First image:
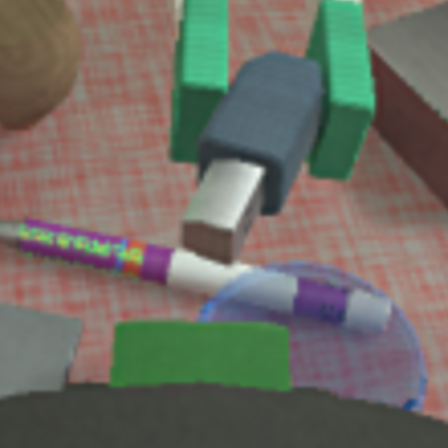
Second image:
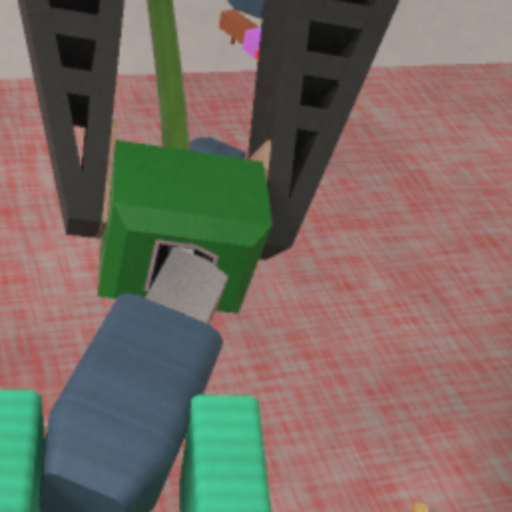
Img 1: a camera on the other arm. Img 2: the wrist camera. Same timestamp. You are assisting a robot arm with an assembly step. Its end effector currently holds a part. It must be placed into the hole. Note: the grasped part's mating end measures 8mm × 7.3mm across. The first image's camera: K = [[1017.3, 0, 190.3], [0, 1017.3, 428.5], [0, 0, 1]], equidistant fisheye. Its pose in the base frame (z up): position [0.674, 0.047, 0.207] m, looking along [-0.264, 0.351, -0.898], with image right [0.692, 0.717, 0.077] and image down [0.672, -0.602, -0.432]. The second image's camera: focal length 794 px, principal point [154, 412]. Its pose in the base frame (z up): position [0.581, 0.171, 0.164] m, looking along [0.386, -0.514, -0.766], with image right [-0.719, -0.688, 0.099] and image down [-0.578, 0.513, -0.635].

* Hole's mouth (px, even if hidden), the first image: [201, 346]
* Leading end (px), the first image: [206, 242]
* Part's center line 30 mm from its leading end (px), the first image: [280, 98]
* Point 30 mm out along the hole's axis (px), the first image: [205, 180]
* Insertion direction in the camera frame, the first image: [-0.03, 0.87, -0.49]
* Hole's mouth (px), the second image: [181, 269]
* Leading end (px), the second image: [195, 280]
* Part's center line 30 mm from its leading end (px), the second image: [102, 464]
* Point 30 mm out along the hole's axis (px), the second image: [187, 449]
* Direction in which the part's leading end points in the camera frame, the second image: [0.34, -0.71, 0.62]
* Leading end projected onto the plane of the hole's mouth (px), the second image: [192, 222]
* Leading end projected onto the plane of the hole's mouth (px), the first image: [205, 308]
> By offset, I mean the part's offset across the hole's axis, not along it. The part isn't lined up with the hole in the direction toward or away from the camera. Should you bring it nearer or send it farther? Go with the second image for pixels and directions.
Farther
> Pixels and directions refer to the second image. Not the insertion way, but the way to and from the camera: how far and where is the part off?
8.3 mm too close to the camera
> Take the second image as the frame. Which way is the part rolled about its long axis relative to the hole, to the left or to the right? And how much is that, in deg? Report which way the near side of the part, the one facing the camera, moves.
Right, 1°
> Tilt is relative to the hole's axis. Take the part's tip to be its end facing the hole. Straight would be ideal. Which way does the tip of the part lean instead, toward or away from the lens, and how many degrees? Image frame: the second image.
Away from the lens, 6°
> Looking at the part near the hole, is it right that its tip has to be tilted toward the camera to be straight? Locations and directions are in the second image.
Yes
